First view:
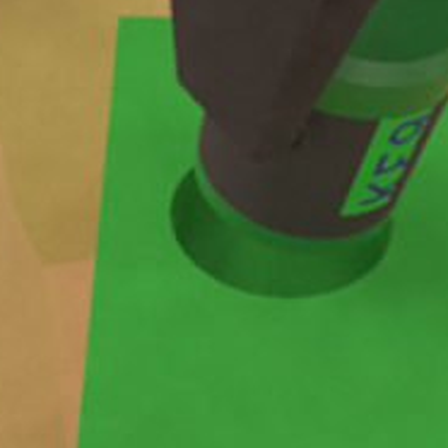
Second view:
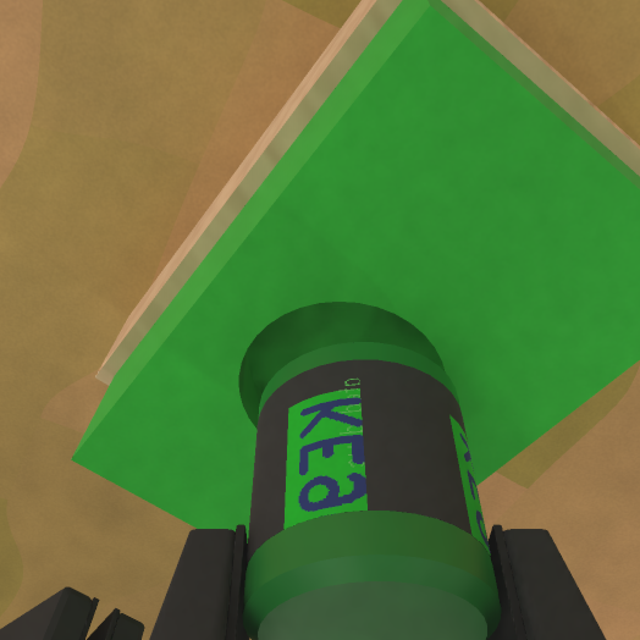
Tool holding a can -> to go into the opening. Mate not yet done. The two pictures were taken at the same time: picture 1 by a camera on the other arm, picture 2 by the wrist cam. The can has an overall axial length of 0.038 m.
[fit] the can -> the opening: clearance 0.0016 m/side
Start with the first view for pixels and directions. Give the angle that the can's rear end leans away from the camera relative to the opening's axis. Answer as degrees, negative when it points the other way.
-4.2

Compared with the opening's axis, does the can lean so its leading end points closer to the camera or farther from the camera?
farther

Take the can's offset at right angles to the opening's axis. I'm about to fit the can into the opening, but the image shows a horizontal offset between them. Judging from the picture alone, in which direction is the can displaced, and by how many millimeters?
Right, 1 mm.

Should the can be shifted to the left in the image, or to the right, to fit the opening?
It should be shifted to the left.

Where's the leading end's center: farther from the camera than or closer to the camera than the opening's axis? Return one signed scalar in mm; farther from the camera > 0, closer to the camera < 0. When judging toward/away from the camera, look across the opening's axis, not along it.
3

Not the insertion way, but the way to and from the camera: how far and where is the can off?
3 mm too far from the camera

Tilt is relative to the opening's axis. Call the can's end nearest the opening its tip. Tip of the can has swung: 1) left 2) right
1

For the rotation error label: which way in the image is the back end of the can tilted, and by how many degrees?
Right, 9.4°
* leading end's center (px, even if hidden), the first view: [292, 180]
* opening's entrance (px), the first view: [281, 212]
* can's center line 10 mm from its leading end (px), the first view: [308, 136]
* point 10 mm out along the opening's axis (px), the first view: [285, 165]
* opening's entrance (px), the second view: [341, 390]
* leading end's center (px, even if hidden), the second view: [358, 404]
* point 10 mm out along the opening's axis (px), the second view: [339, 430]
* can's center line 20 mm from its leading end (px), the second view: [364, 512]
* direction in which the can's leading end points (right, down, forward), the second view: [0.00, -0.66, 0.75]
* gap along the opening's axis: 5 mm
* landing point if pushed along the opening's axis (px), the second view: [358, 386]
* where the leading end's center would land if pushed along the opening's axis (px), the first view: [290, 201]

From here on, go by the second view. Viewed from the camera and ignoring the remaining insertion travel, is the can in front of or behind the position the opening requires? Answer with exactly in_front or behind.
in_front

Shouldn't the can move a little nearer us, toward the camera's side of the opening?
No

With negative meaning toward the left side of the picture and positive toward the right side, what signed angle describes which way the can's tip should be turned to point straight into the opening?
+3.8°

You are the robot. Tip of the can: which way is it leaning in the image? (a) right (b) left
b

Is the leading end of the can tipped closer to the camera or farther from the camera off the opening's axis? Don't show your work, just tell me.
closer

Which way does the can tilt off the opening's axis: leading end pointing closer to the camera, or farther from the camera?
closer
